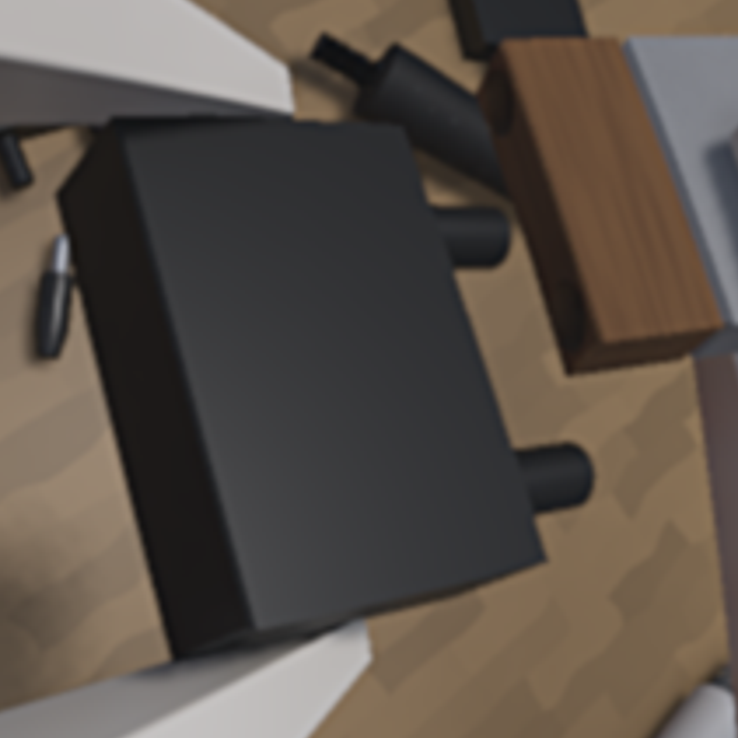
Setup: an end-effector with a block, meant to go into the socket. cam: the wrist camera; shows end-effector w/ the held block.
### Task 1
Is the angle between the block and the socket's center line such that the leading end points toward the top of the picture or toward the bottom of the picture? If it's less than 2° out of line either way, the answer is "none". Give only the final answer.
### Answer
down
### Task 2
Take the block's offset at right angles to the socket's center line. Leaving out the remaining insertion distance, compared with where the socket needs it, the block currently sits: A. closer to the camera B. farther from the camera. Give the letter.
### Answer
A
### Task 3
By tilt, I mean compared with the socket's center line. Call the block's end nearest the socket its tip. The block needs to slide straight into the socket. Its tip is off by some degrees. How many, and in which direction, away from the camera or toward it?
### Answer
21.8 degrees, away from the camera.
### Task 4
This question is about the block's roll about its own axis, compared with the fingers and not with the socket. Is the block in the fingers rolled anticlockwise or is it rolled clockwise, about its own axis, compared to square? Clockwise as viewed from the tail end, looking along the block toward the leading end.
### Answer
anticlockwise
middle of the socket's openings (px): (533, 205)
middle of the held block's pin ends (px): (533, 352)
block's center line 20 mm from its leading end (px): (388, 364)
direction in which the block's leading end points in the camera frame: [0.85, -0.10, 0.52]
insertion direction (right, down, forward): [0.98, -0.15, 0.16]
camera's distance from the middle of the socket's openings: 13.5 cm
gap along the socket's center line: 5 mm
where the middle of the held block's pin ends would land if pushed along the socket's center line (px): (575, 347)
